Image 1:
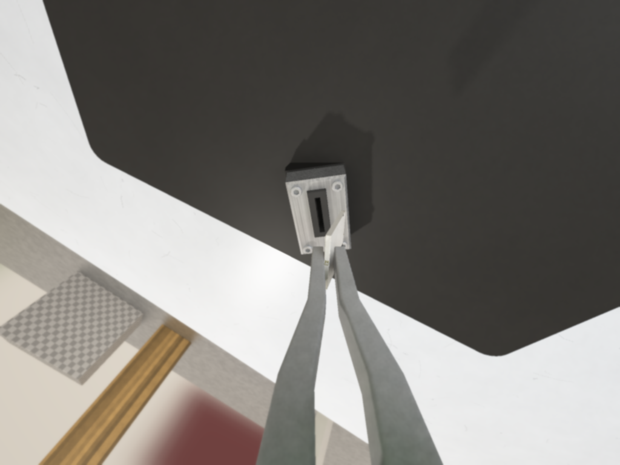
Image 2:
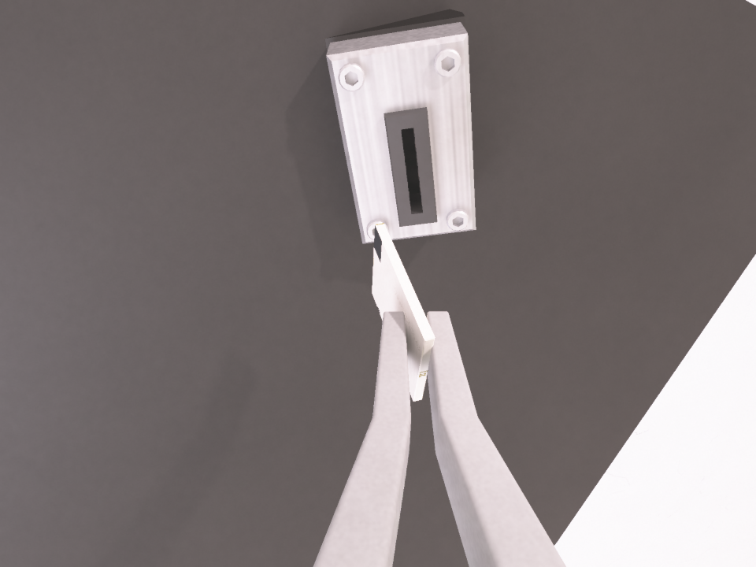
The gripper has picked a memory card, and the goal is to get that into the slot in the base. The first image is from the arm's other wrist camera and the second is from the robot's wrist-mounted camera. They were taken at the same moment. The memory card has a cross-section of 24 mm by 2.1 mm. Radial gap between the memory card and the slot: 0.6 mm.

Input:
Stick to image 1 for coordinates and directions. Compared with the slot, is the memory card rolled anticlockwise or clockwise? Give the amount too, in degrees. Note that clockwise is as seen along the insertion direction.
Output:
8° clockwise

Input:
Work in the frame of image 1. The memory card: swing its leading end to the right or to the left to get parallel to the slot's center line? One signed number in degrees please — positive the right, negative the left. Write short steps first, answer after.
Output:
Leading end at (341, 233)
30 mm back along its center line: (327, 261)
If it were straight, that would be at (348, 277)
The difference has a component of 19.4 px to the left
At about 2.51 px/mm, that's 19.4 / 2.51 = 7.7 mm
Its back end leans asin(7.7 / 30) = 15° that way, so its leading end points to the right
=> -15

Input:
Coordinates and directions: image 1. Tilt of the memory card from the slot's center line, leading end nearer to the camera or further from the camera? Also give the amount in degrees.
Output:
16° further

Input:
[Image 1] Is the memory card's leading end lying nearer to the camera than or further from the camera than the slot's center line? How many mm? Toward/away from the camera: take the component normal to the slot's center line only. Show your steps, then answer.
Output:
Image 1: leading end at (341, 233), slot at (319, 215)
Image 2: leading end at (377, 259), slot at (412, 173)
Let g be the gap along the axis, d the offset away from image 1's camera, and s the offset to the right in image 1
s ≈ 10.7 mm
In image 1 it looks 9.4 mm out along the axis: 0.54 g + 0.84 d - 0.05 s = 9.4
In image 2 it looks 18.8 mm out along the axis: 0.42 g - 0.91 d - 0.02 s = 18.8
Solving: g = 29.6 mm, d = -7.2 mm
=> 7.2 mm nearer

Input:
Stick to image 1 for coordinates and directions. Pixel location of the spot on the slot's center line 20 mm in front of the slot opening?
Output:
(321, 235)

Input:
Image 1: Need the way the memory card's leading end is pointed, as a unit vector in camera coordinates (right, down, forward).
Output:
[0.29, -0.37, 0.88]

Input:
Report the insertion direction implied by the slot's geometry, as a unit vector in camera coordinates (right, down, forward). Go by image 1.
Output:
[0.00, -0.60, 0.80]

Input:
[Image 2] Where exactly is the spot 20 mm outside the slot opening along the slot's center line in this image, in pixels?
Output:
(416, 208)

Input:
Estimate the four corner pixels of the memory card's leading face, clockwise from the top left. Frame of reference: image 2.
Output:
(374, 223), (383, 222), (379, 290), (371, 292)

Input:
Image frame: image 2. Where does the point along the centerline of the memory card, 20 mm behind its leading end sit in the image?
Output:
(404, 325)

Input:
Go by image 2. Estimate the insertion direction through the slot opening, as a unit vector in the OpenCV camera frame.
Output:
[0.00, -0.60, 0.80]

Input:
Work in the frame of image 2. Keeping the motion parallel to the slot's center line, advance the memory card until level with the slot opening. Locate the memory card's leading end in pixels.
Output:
(377, 201)

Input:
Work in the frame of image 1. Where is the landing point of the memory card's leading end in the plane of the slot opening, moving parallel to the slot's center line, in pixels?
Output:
(336, 203)

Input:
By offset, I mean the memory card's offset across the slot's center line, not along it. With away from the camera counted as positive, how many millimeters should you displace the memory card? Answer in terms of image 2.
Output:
-7.9 mm

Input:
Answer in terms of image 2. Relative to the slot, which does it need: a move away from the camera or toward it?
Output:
toward
